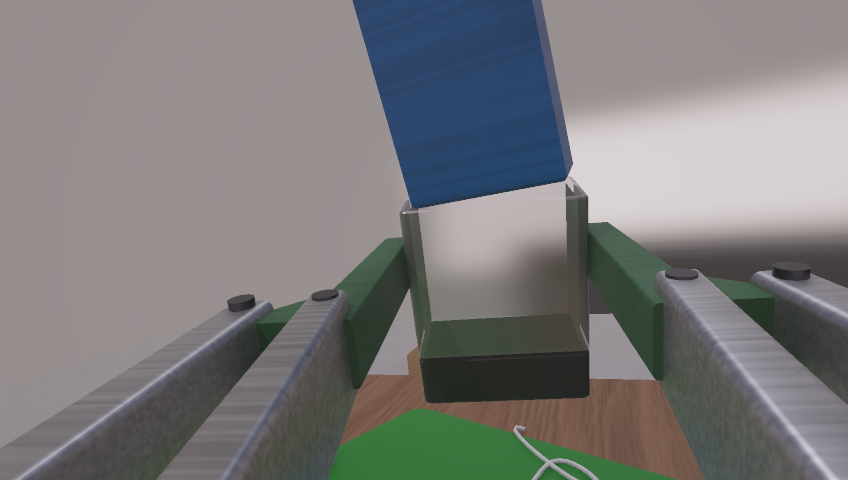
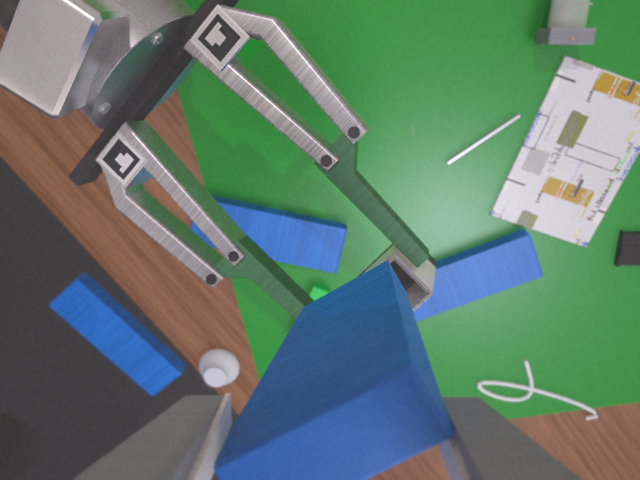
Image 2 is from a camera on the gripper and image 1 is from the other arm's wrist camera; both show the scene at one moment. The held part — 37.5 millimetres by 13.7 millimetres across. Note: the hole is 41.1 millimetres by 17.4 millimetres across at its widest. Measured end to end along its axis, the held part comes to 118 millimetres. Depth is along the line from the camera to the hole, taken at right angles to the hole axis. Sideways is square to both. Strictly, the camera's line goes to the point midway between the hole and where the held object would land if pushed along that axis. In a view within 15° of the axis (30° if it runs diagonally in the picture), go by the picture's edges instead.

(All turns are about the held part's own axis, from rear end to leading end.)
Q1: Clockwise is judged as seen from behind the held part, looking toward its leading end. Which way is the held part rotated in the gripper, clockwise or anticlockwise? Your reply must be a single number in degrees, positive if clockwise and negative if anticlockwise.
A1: -29

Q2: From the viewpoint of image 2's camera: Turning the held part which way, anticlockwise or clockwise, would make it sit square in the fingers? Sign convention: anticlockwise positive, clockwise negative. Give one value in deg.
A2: -29

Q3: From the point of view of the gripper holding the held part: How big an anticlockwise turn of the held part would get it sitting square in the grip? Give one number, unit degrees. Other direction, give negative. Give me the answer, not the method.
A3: -29

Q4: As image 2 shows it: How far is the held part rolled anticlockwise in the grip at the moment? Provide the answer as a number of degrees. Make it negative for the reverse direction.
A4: 29
